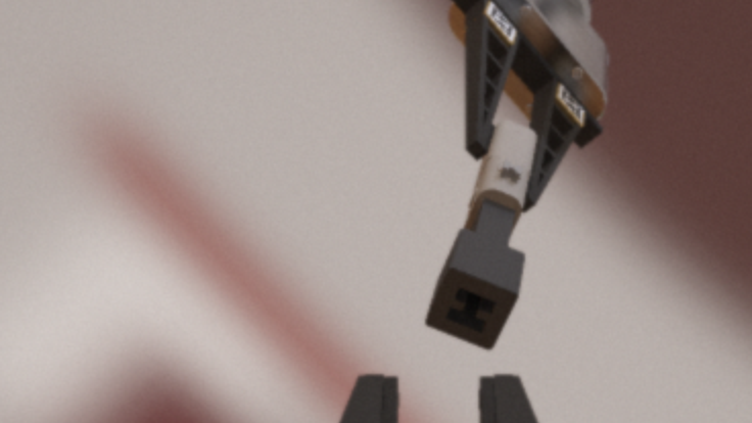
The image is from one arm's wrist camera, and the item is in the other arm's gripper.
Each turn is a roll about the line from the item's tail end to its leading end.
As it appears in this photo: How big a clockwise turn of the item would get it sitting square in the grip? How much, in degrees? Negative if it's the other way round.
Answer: 26

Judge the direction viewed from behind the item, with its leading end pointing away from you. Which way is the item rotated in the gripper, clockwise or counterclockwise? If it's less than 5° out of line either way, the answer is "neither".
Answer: Clockwise
